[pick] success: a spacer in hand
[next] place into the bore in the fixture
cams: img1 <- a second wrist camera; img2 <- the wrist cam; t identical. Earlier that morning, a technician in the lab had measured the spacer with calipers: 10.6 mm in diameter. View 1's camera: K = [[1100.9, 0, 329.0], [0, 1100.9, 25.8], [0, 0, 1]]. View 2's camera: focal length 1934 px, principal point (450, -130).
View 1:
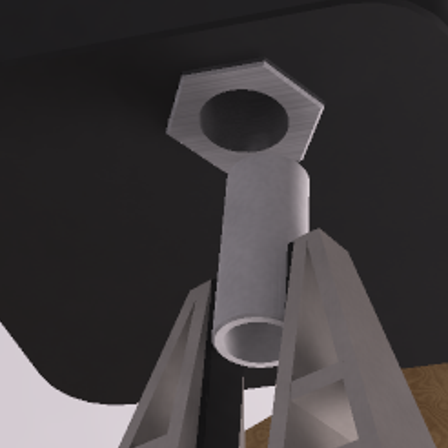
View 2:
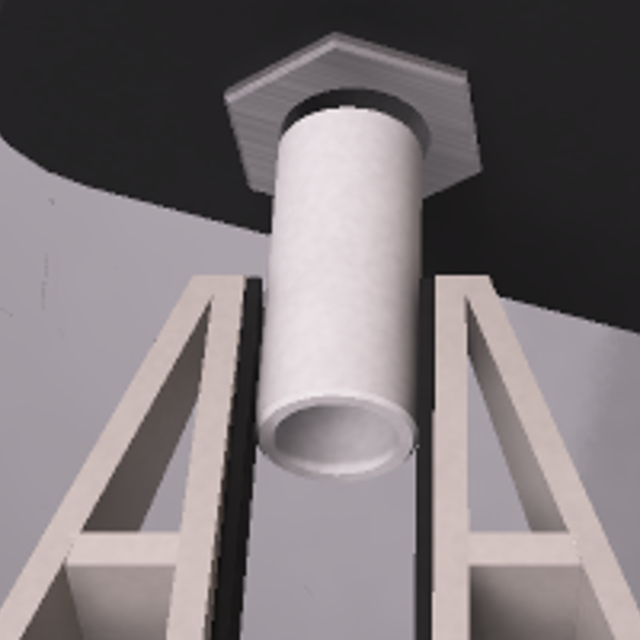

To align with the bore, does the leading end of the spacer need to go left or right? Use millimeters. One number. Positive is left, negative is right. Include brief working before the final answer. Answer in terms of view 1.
Tip at (268, 181), bore at (244, 121)
Gap along the axis ≈ 6.4 mm
Pushed straight in, it lands at (270, 145)
Its miss has a component of 28.1 px right
Scale that way ≈ 7.61 px/mm
Offset = 28.1 / 7.61 = 3.7 mm
Answer: 3.7
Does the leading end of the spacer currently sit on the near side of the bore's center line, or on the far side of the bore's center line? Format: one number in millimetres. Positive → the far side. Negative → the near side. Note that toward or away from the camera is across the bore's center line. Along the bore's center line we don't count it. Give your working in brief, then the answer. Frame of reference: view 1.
View 1: tip at (268, 181), bore at (244, 121)
View 2: tip at (350, 155), bore at (355, 138)
Let g be the gap along the axis, d the offset away from view 1's camera, and s the offset to the right in view 1
s ≈ 3.7 mm
In view 1 it looks 7.4 mm out along the axis: 0.72 g + 0.69 d - 0.01 s = 7.4
In view 2 it looks 1.3 mm out along the axis: 0.76 g - 0.51 d - 0.41 s = 1.3
Solving: g = 6.4 mm, d = 4.1 mm
Answer: 4.1
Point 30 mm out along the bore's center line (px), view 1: (227, 318)
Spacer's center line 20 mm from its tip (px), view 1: (260, 314)
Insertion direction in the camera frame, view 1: [0.00, -0.65, 0.76]
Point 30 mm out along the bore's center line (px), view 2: (338, 484)
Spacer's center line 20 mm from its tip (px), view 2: (338, 389)
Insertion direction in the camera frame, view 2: [0.00, -0.66, 0.75]
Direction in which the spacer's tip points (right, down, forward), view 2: [0.00, -0.66, 0.75]
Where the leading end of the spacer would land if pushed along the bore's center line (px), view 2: (353, 91)
